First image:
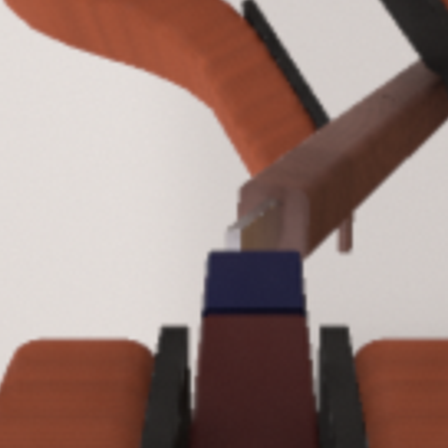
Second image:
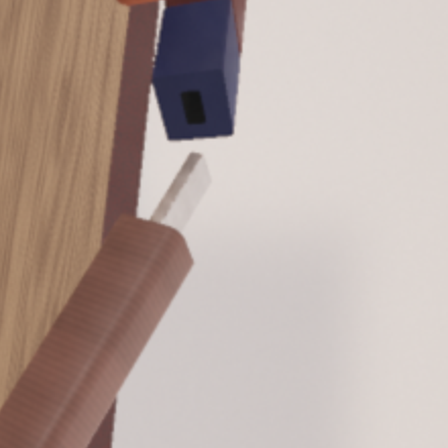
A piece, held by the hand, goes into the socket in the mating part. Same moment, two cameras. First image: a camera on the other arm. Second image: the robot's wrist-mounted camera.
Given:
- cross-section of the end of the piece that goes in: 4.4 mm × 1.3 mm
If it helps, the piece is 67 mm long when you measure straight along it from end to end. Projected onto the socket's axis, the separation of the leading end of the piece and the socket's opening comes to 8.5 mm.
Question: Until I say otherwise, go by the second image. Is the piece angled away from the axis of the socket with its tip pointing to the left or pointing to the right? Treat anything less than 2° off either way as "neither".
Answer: Right

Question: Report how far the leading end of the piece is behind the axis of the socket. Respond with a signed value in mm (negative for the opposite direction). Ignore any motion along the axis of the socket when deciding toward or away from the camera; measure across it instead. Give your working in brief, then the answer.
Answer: The second image: tip at (201, 166), socket at (193, 107)
The first image: tip at (232, 256), socket at (254, 314)
Let g be the gap along the axis, d the offset away from the second image's camera, and s the offset to the right in the second image
s ≈ 1.4 mm
In the second image it looks 5.3 mm out along the axis: 0.74 g + 0.67 d - 0.01 s = 5.3
In the first image it looks 4.5 mm out along the axis: 0.41 g - 0.89 d - 0.2 s = 4.5
Solving: g = 8.5 mm, d = -1.5 mm
So: -1.5

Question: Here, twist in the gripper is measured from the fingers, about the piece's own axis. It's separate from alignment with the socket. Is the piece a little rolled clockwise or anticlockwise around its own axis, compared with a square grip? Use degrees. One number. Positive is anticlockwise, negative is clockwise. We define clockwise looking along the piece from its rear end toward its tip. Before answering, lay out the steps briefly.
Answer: Across its tip, its midline runs from (195, 165) to (208, 167)
Square in the fingers, that would run from (195, 162) to (207, 170)
So it's rolled about 34° anticlockwise
So: 34

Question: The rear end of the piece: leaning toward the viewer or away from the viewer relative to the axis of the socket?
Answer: Away
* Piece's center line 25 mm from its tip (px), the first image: (332, 172)
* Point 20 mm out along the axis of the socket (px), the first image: (254, 217)
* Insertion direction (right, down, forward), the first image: [0.00, 0.15, -0.99]
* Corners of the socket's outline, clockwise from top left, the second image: (179, 92), (199, 89), (206, 123), (187, 125)
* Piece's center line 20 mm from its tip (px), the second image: (96, 340)
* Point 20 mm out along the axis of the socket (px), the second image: (171, 276)
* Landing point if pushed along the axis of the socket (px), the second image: (209, 98)
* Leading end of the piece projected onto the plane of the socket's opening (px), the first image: (230, 300)
